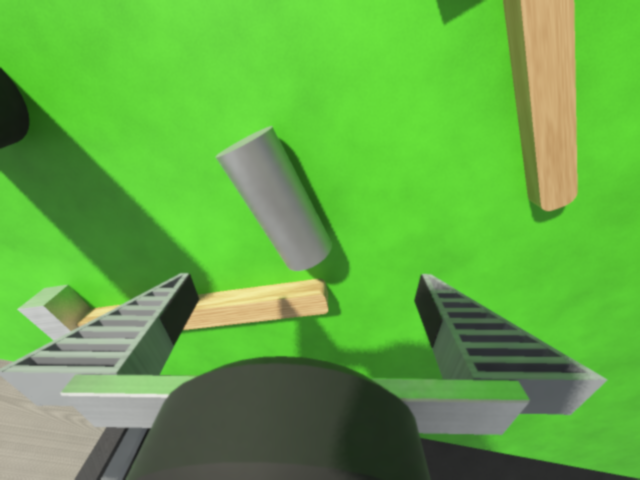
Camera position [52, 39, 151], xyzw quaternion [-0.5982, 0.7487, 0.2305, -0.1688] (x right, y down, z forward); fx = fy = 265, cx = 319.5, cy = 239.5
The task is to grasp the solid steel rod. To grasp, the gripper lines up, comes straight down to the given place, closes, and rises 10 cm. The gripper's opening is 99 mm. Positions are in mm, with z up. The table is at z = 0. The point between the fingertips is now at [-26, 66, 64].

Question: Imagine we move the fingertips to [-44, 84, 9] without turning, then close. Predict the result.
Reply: It slips out as the fingers close.
